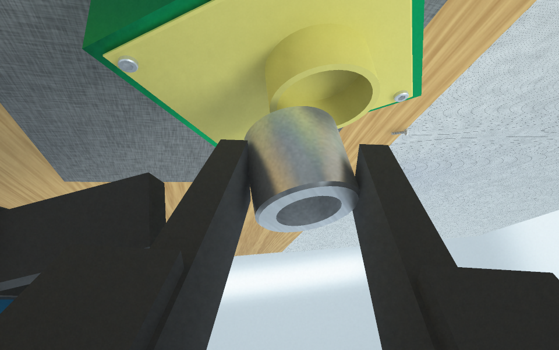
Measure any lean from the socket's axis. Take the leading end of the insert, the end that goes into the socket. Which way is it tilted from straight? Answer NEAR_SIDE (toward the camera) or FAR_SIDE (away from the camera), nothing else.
FAR_SIDE

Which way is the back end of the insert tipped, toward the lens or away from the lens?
Toward the lens

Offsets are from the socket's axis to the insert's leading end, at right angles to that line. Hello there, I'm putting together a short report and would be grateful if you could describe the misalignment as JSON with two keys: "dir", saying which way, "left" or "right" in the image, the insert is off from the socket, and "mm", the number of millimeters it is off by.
{"dir": "left", "mm": 14.3}

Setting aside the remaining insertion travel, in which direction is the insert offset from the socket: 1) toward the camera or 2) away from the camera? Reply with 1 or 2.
2

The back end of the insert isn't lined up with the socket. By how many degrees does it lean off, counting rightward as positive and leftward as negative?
+5°

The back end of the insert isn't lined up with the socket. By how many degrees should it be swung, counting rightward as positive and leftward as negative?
-5°
